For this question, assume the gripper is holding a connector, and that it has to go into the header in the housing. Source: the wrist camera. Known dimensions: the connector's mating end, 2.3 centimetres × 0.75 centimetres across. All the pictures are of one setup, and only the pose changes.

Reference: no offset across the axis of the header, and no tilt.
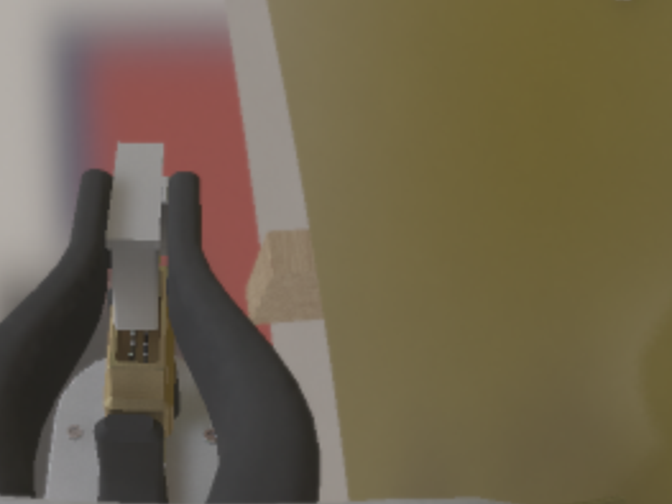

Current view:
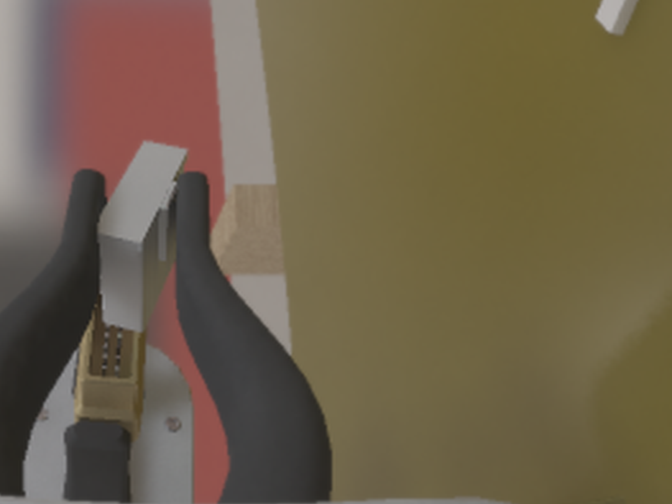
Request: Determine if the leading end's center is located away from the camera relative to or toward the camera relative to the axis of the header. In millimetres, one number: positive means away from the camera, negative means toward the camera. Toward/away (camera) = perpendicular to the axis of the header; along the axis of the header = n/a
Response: 1.1
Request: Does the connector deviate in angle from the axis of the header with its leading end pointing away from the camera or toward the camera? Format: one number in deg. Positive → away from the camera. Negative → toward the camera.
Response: -5
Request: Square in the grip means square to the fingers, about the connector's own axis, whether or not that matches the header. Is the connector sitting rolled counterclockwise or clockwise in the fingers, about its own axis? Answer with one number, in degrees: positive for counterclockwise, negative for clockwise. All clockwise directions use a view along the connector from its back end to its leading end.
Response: -16
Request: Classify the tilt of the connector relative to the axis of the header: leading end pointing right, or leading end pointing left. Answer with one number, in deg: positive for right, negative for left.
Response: 4
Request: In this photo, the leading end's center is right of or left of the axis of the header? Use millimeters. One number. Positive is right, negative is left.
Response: 5.2
